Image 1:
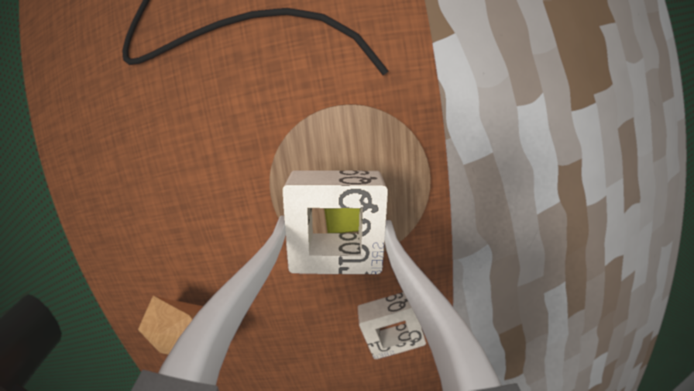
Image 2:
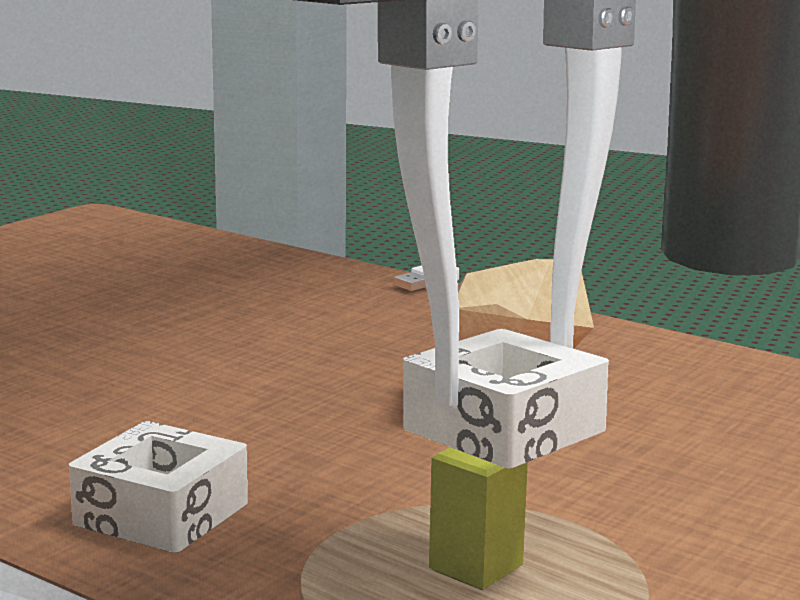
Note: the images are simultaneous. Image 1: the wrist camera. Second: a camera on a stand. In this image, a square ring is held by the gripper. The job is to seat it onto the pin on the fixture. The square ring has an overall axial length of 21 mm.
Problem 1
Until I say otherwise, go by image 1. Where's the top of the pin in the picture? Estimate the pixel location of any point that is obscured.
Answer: [344, 216]
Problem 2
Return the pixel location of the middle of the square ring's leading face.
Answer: [335, 212]
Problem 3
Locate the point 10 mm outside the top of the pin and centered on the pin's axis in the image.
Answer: [344, 224]
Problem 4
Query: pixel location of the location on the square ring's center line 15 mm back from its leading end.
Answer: [335, 226]
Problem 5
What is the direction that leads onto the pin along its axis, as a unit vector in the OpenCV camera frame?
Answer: [-0.03, -0.32, 0.95]
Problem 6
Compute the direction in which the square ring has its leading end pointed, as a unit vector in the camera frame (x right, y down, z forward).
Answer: [-0.01, -0.36, 0.93]
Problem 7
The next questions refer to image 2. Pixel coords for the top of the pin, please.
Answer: [480, 452]
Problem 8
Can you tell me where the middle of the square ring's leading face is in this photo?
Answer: [504, 429]
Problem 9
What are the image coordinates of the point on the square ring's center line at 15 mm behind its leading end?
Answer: [505, 378]
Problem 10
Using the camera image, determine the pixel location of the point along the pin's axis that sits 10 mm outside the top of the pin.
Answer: [481, 419]
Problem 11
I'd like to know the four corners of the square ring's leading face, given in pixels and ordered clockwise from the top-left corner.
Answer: [400, 429], [500, 394], [608, 430], [509, 470]
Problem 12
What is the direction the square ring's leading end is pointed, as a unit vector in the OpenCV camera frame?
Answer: [0.00, 0.96, 0.28]
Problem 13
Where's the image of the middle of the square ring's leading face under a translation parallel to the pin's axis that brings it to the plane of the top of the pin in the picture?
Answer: [503, 453]
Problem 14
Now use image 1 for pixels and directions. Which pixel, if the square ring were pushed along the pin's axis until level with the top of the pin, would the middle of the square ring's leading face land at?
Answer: [335, 206]
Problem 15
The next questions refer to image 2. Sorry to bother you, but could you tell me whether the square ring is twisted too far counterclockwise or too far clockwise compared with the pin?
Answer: Clockwise
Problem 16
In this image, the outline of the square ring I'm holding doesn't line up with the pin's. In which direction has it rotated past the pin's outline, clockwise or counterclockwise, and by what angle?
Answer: Clockwise, 6.8°.
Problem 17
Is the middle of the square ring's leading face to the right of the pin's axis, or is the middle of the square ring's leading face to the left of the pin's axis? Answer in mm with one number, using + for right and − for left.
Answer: 7
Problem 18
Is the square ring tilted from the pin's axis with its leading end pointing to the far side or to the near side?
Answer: Near side
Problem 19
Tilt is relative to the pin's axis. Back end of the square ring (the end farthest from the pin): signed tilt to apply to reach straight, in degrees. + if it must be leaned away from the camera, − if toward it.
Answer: -1.8°
